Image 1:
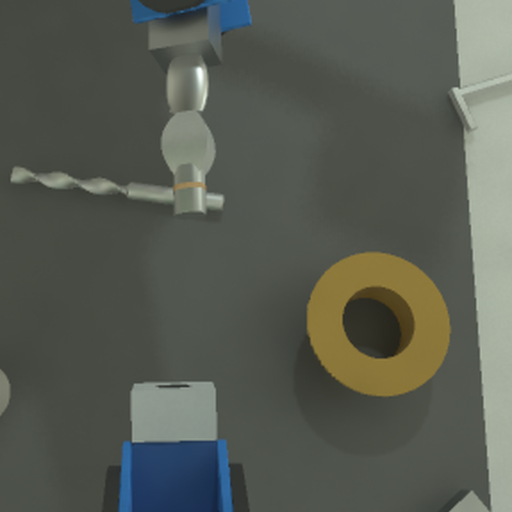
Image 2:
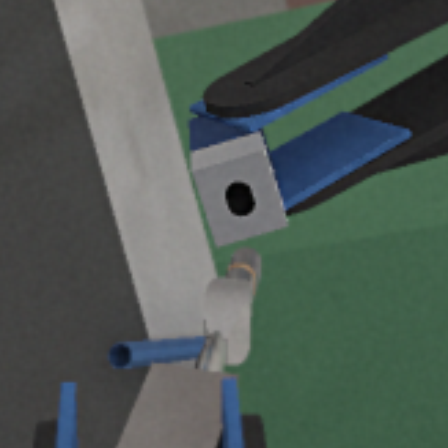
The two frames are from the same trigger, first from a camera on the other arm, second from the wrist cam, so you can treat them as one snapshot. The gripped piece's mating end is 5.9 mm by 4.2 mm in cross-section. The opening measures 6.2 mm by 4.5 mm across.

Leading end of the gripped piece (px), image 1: (190, 215)
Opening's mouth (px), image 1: (173, 386)
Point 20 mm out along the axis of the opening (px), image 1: (171, 269)
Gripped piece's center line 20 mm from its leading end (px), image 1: (187, 115)
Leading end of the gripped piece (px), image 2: (247, 264)
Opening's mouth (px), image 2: (240, 199)
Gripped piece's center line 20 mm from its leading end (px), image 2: (217, 348)
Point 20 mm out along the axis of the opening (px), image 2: (248, 256)
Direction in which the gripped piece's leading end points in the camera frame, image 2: [0.22, -0.25, 0.94]
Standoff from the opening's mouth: 29.4 mm
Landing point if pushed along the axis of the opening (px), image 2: (235, 179)
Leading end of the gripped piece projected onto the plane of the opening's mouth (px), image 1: (193, 385)
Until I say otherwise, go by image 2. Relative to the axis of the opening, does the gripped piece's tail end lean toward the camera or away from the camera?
Away
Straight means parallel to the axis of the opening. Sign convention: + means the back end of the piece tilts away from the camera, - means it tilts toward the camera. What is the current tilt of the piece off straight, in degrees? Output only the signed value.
+2
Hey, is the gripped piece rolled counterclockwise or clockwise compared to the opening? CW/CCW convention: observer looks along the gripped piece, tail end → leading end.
Clockwise
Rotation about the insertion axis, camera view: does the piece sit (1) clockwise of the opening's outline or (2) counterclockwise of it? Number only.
1
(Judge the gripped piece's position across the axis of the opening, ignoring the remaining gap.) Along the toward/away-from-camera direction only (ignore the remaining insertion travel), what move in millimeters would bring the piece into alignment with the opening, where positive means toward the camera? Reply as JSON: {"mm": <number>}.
{"mm": -3.5}
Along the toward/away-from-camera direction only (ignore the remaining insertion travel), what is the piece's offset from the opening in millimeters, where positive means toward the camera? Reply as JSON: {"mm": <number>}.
{"mm": 3.5}
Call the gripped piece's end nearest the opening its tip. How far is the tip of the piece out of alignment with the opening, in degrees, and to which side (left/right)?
15 degrees, right
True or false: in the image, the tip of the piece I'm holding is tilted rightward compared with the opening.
True
